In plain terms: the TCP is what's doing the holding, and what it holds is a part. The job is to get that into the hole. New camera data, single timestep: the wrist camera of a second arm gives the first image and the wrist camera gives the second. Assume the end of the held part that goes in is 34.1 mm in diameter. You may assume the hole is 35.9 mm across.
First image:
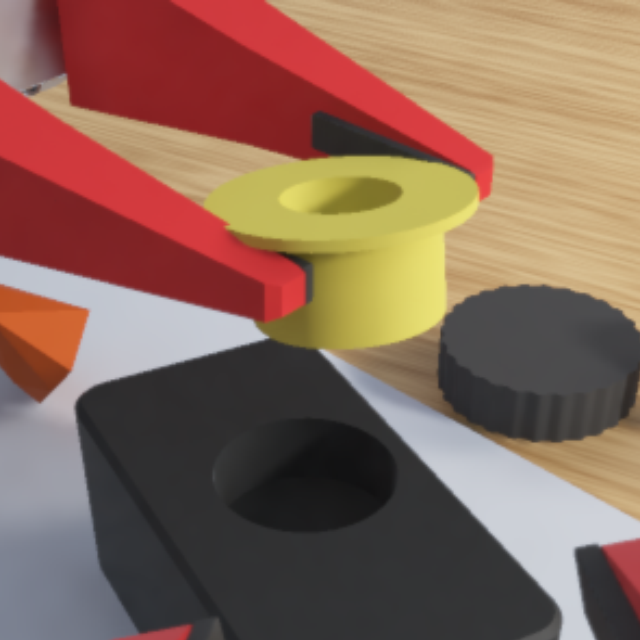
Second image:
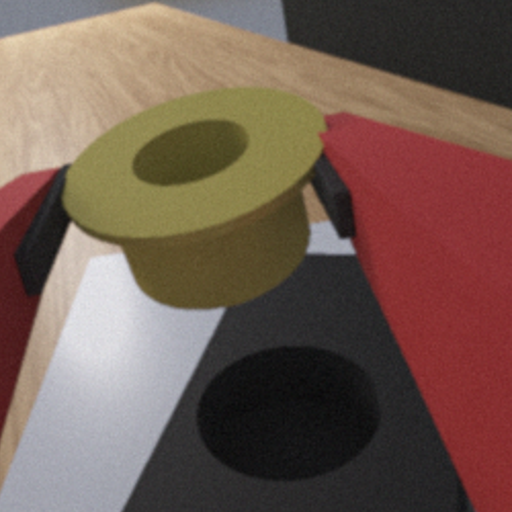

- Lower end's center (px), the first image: (349, 310)
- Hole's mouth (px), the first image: (305, 472)
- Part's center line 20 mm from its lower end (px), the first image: (341, 197)
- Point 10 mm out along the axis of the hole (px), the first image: (305, 430)
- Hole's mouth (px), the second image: (286, 404)
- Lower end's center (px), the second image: (218, 242)
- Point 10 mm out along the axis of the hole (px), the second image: (278, 362)
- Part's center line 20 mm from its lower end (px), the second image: (190, 152)
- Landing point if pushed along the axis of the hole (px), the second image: (250, 393)
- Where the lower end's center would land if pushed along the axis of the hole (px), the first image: (347, 466)
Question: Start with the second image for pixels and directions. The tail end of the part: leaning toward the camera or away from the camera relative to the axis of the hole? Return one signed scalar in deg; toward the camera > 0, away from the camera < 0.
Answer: 9.7
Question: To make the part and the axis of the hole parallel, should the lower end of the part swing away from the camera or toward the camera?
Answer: Toward
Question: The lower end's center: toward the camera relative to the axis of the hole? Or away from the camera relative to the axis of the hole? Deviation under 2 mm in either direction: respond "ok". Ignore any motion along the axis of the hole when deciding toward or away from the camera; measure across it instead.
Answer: Away
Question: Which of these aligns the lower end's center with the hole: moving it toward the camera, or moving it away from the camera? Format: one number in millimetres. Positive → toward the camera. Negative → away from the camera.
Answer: 5
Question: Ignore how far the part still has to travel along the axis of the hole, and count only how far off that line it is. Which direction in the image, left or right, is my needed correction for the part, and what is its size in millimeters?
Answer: Right, 7 mm
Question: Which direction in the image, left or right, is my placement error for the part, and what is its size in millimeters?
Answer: Left, 7 mm
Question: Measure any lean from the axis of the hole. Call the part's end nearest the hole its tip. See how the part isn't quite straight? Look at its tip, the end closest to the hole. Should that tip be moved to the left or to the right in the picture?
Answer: Left
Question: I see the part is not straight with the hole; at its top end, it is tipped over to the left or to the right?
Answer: It is tipped to the left.
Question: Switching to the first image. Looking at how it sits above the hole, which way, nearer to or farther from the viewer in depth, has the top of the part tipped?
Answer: Away from the viewer
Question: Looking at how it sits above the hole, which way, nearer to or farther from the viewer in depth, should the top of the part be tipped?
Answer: Toward the viewer
